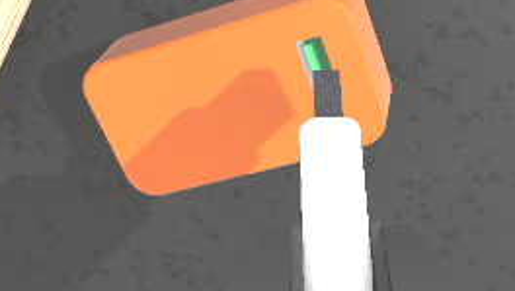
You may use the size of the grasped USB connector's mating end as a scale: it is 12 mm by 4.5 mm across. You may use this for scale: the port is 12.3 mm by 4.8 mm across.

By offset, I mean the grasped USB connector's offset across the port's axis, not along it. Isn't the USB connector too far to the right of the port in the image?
Yes
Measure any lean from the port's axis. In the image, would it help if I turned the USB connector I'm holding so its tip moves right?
Yes
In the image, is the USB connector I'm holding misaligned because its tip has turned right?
No
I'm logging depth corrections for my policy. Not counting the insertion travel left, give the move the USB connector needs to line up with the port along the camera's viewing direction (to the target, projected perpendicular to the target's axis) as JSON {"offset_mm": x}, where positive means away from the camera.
{"offset_mm": 1.3}
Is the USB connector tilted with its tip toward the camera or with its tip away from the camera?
It's tilted 19° with its tip toward the camera.
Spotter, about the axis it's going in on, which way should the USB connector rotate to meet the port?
Counterclockwise
